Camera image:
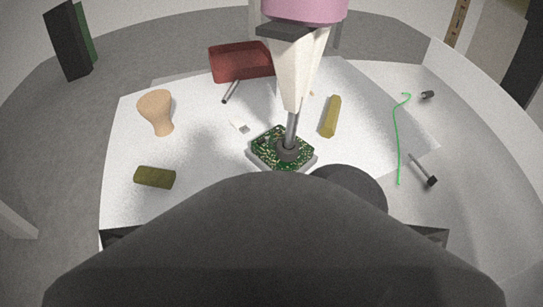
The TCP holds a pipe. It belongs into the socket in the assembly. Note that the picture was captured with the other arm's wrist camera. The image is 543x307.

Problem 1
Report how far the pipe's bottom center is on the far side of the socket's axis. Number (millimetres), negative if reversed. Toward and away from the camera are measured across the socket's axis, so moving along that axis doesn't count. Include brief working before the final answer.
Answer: Bottom at (288, 144), socket at (288, 144)
Gap along the axis ≈ 1.7 mm
Pushed straight in, it lands at (288, 145)
Its miss has a component of 0.8 px to the near side
Scale that way ≈ 0.65 px/mm
Offset = 0.8 / 0.65 = 1.2 mm
So: -1.2
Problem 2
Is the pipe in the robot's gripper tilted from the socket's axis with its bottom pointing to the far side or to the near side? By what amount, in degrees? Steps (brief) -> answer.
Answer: Bottom at (288, 144)
30 mm back along its center line: (291, 126)
If it were straight, that would be at (291, 124)
The difference has a component of 2.1 px to the near side
At about 0.65 px/mm, that's 2.1 / 0.65 = 3.2 mm
Its upper end leans asin(3.2 / 30) = 6° that way, so its bottom points to the far side
So: Far side, 6 degrees
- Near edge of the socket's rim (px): (287, 149)
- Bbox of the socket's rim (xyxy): [282, 140, 294, 149]
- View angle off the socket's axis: 44 degrees
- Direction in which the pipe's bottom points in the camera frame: [-0.04, 0.56, 0.83]
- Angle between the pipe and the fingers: 7 degrees
